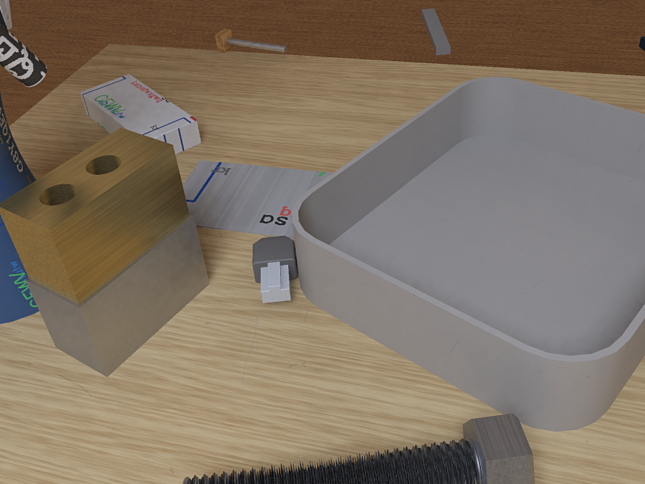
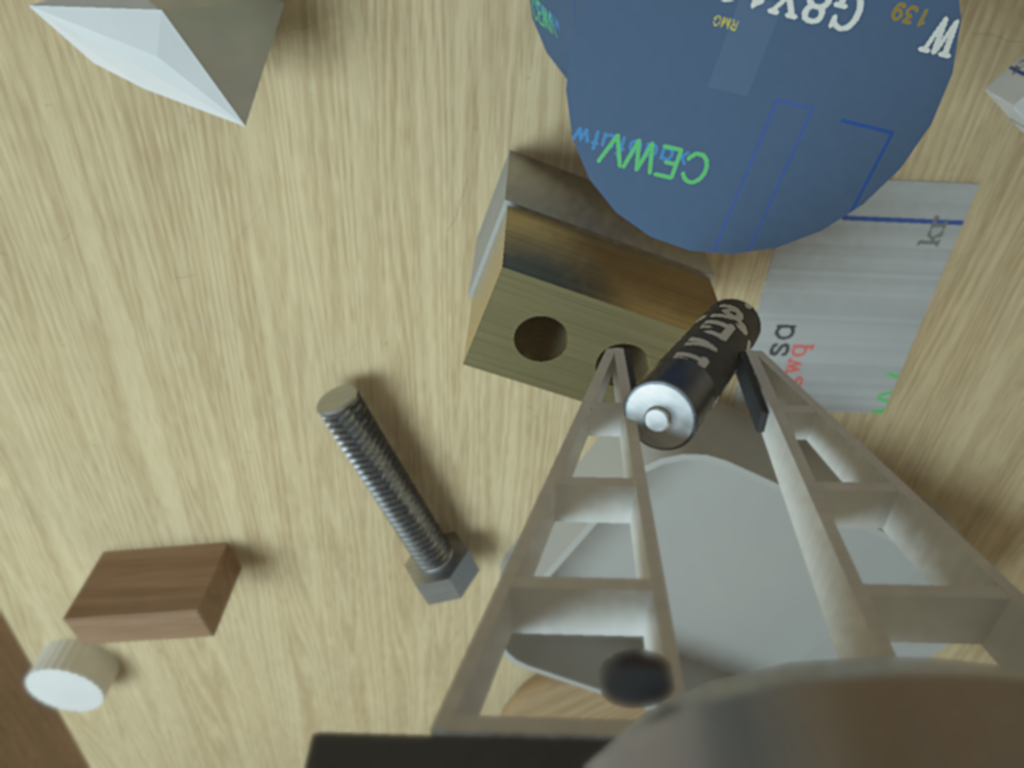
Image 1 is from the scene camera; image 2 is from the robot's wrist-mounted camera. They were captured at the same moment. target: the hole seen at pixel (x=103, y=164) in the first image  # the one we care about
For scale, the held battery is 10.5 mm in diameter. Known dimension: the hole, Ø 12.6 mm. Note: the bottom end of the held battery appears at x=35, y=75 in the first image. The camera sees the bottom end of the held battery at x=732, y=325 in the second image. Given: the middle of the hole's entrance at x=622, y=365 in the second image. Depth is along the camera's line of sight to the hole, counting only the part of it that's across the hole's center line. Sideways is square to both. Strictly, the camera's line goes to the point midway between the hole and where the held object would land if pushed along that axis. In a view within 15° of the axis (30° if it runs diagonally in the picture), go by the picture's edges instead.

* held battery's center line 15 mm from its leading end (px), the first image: x=4, y=48
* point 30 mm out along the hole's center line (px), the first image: x=79, y=88
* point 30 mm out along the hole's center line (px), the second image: x=635, y=451
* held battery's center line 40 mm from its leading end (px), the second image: x=667, y=406
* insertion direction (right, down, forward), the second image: [0.03, -0.60, 0.80]
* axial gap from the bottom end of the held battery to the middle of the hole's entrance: 25.6 mm
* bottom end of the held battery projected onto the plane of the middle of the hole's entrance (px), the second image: x=707, y=261
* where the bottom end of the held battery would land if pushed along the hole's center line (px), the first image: x=57, y=137
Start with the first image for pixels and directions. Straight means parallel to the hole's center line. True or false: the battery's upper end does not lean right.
true
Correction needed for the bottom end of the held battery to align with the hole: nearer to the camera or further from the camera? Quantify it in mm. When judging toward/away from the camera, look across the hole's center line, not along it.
nearer, 29.1 mm
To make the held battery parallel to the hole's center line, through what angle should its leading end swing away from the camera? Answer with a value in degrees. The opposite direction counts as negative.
-15
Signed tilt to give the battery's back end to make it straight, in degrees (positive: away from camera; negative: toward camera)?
+15°
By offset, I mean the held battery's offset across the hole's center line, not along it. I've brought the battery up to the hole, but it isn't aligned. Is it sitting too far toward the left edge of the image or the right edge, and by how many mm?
The left edge, 12.4 mm
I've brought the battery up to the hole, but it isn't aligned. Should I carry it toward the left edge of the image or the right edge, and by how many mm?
The right edge, 12.4 mm
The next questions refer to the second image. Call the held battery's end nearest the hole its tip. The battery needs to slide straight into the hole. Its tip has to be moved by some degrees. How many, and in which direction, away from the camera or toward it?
21 degrees, toward the camera.
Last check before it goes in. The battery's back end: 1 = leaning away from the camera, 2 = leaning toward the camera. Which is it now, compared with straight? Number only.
2
